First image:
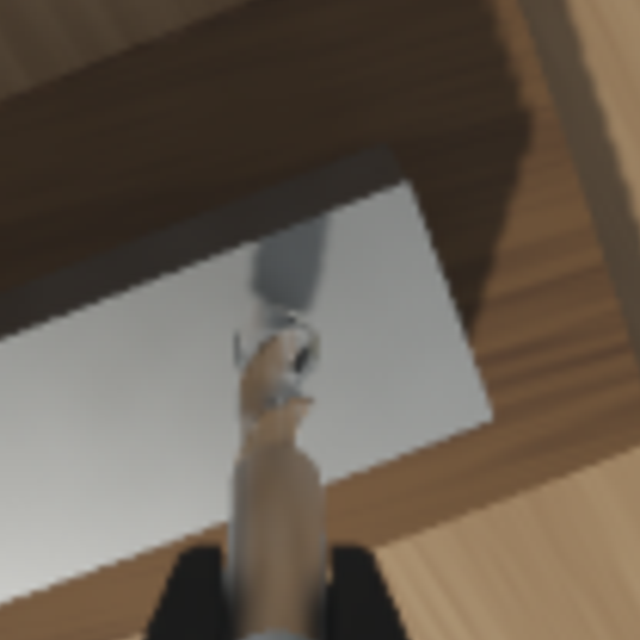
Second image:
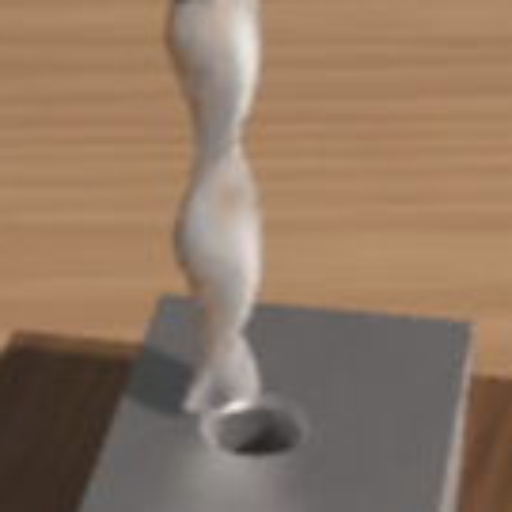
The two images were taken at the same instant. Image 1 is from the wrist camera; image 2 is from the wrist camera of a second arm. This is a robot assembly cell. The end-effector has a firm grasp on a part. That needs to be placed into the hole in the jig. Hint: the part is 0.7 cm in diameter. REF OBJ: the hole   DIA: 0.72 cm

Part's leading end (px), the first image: (276, 327)
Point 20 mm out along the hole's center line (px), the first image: (289, 427)
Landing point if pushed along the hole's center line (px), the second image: (221, 413)
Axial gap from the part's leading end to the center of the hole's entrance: 1.8 mm
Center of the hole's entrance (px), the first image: (276, 350)
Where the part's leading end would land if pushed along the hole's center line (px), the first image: (275, 321)
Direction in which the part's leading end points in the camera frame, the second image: [0.10, 0.74, 0.66]
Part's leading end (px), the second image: (221, 395)
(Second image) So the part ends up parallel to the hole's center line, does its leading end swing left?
Yes
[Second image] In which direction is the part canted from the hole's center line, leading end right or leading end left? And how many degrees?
Right, 2 deg
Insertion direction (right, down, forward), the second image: [0.06, 0.77, 0.63]
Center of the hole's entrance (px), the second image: (254, 424)
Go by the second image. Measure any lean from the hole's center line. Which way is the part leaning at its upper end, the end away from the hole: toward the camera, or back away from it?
Toward the camera
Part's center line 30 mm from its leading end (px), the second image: (213, 66)
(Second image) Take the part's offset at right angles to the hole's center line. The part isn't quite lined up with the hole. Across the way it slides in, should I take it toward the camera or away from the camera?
toward
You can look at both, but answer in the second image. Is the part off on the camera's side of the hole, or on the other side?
the other side
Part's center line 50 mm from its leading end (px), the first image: (276, 561)
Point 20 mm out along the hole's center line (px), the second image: (260, 208)
